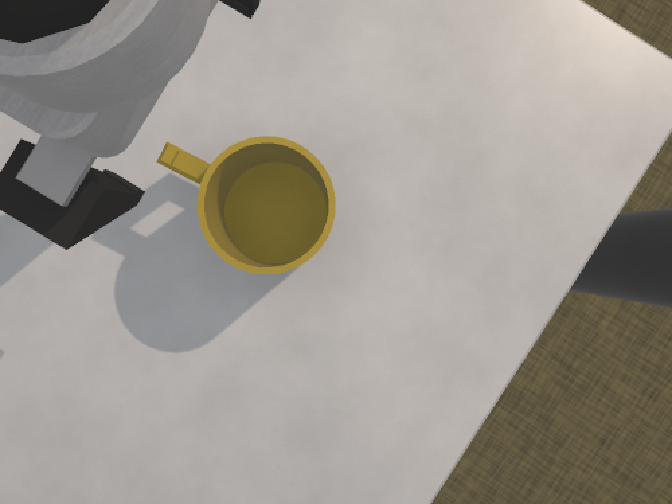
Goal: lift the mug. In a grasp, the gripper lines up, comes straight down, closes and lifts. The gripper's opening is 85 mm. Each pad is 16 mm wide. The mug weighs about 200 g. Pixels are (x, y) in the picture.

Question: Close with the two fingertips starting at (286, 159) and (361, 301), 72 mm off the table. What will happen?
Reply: A finger hits the mug on the way in.
